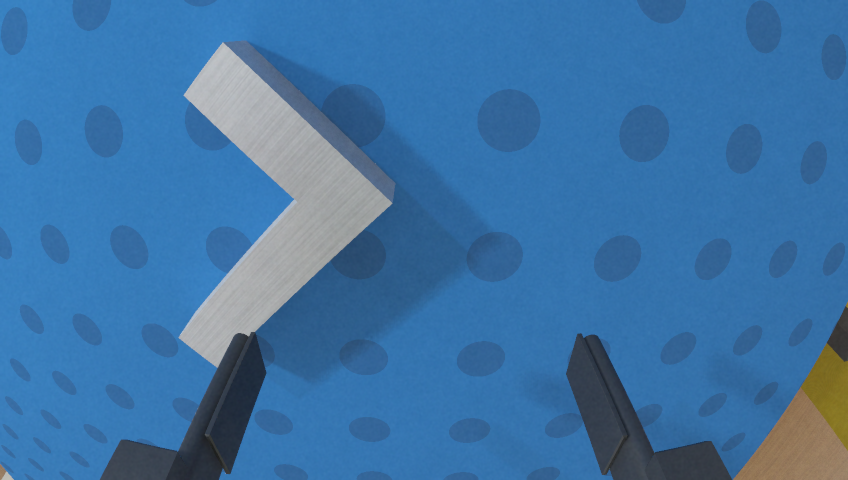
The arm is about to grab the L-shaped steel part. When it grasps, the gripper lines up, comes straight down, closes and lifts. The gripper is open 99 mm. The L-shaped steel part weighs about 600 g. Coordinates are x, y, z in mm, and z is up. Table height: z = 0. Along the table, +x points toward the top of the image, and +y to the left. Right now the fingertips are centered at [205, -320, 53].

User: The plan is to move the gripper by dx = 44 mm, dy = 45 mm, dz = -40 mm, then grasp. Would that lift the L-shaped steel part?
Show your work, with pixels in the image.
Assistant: Open fingertips: [166, 185] and [427, 179]
Their height above the table: 14 mm
Way in: clear.
The fingers overlap it by 6 mm from their tips.
Width at the pads: 47 mm
Once gripped, the pads press on it about 20° from head-on.
Weight: about 600 g
Center of mass: [269, 224], 31 mm horizontally from the middle of where it's gripped
The pads can hold that.
Answer: Yes
